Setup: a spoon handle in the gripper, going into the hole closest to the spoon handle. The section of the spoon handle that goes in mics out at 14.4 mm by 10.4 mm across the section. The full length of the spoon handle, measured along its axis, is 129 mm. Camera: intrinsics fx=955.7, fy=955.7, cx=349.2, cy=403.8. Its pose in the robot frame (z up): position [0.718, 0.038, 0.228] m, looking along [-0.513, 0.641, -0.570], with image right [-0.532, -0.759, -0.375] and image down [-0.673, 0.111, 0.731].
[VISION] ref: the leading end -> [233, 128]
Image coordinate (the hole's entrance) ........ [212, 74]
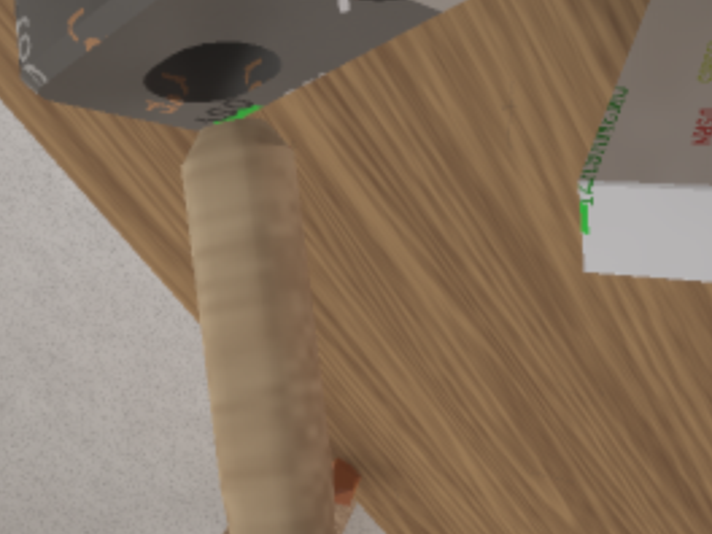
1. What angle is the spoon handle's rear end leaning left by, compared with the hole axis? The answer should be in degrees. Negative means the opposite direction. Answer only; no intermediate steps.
-2
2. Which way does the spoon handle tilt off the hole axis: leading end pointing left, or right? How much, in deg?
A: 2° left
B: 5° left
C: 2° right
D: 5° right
A
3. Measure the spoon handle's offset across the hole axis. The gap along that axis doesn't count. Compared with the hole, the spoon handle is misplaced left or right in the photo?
Right
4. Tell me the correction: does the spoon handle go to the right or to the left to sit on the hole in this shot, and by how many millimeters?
To the left, 2.0 millimeters
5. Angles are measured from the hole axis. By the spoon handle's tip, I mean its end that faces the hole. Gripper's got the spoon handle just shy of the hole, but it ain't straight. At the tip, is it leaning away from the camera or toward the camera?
Toward
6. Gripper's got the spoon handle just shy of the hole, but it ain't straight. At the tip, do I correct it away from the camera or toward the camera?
Away
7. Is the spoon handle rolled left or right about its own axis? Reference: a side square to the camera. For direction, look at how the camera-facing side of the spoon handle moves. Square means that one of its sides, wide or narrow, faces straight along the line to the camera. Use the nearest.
left
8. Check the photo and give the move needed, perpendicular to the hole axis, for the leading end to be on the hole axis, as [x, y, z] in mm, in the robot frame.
[1.7, 0.4, 1.7]
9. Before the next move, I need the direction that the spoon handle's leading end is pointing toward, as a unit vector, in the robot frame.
[0.74, -0.02, -0.68]
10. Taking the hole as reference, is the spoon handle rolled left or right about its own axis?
right
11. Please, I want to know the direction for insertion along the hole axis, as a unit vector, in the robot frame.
[0.69, 0.00, -0.72]
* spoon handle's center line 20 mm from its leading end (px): [253, 289]
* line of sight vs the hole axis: 67°
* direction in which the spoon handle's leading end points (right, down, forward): [-0.12, -0.99, -0.01]
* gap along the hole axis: 6.3 mm
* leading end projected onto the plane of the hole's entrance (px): [229, 78]
